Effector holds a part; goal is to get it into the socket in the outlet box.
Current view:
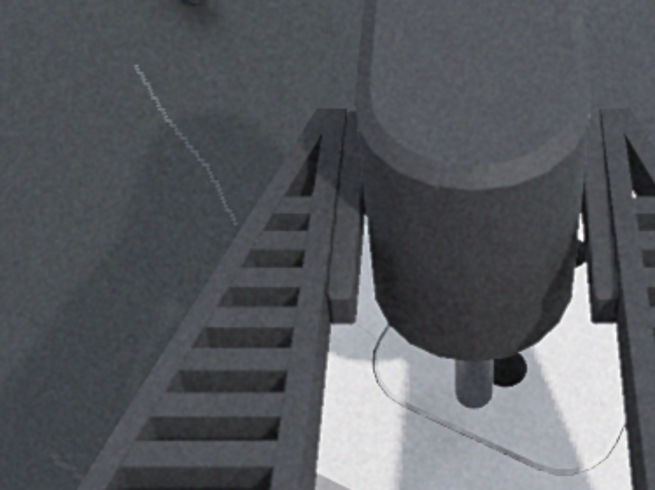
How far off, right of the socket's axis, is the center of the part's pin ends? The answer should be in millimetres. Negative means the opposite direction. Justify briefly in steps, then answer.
Leading end at (473, 322), socket at (538, 307)
Gap along the axis ≈ 2.7 mm
Pushed straight in, it lands at (474, 334)
Its miss has a component of 63.6 px left
Scale that way ≈ 8.07 px/mm
Offset = 63.6 / 8.07 = 7.9 mm
Answer: -7.9
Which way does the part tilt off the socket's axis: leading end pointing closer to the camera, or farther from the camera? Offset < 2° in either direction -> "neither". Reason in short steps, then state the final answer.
Leading end at (473, 322)
30 mm back along its center line: (473, 162)
If it were straight, that would be at (471, 157)
The difference has a component of 4.5 px closer to the camera
At about 7.23 px/mm, that's 4.5 / 7.23 = 0.6 mm
Its upper end leans asin(0.6 / 30) = 1° that way, so its leading end points farther from the camera
Answer: neither
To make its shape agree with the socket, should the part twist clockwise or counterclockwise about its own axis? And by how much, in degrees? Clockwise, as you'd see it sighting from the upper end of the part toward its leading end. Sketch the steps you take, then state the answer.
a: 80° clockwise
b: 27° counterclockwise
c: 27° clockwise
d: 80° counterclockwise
Across its leading end, its midline runs from (456, 322) to (491, 322)
Matched to the socket, that would run from (458, 315) to (489, 329)
So it's rolled about 27° counterclockwise
Answer: c
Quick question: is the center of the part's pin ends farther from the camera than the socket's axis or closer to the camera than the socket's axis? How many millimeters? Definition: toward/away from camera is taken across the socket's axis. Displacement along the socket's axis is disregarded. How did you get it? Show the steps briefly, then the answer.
Leading end at (473, 322), socket at (538, 307)
Gap along the axis ≈ 2.7 mm
Pushed straight in, it lands at (474, 334)
Its miss has a component of 29.0 px closer to the camera
Scale that way ≈ 6.91 px/mm
Offset = 29.0 / 6.91 = 4.2 mm
Answer: 4.2 mm closer
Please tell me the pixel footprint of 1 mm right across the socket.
8.0
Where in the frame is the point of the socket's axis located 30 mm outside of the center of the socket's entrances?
(545, 146)
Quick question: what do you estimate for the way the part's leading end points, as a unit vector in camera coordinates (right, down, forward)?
[0.00, 0.74, 0.68]
